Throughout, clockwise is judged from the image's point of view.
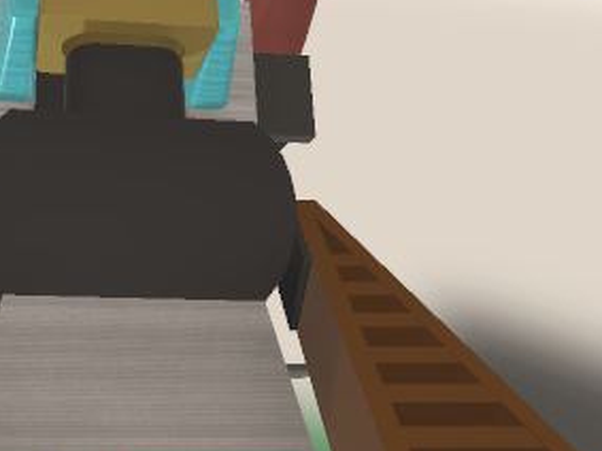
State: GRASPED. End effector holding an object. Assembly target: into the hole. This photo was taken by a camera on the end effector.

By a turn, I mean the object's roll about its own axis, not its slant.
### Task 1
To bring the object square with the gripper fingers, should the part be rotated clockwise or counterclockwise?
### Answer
Counterclockwise
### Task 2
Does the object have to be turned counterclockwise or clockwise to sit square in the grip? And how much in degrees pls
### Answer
7° counterclockwise
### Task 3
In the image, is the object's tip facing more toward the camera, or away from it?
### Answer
Away
